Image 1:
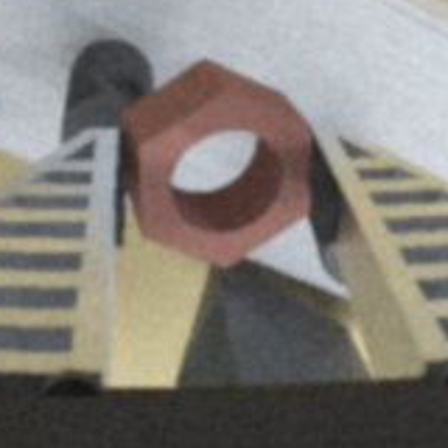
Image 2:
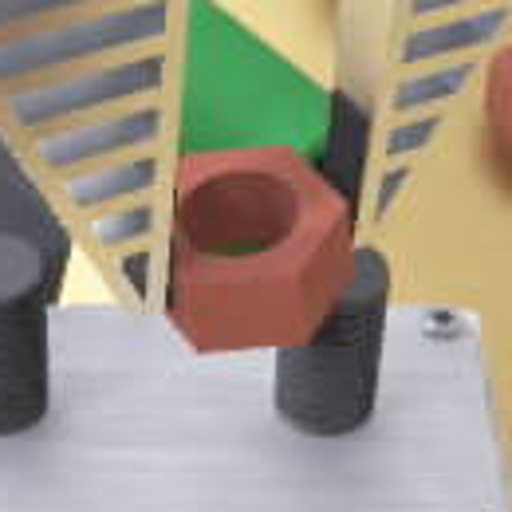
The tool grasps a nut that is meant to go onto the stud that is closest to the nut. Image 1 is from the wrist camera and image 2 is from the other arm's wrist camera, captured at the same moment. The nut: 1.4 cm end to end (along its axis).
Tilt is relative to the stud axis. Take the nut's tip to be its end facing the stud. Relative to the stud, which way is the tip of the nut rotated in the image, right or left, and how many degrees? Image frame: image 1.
Left, 10 degrees
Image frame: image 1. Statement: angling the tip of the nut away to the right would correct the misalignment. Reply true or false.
true
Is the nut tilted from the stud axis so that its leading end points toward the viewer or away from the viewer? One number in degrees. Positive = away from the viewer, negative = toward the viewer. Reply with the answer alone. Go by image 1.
0
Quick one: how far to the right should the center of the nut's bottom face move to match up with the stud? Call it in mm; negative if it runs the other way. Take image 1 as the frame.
-15.5
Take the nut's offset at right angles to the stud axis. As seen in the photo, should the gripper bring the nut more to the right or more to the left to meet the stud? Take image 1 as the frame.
It should bring it more to the left.
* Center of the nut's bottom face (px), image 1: (204, 143)
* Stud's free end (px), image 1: (107, 140)
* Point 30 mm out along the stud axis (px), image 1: (100, 239)
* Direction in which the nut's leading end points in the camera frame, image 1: [-0.18, -0.29, 0.94]
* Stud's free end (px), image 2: (337, 266)
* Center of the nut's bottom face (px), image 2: (249, 282)
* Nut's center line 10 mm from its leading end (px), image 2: (241, 231)
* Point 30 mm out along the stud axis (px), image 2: (352, 95)
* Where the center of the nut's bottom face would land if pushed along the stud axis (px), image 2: (248, 302)
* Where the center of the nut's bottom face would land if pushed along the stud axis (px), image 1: (203, 133)
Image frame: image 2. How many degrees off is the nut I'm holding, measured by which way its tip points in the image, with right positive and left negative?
8°
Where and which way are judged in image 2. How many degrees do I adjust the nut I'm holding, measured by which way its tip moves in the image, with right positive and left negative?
-8°
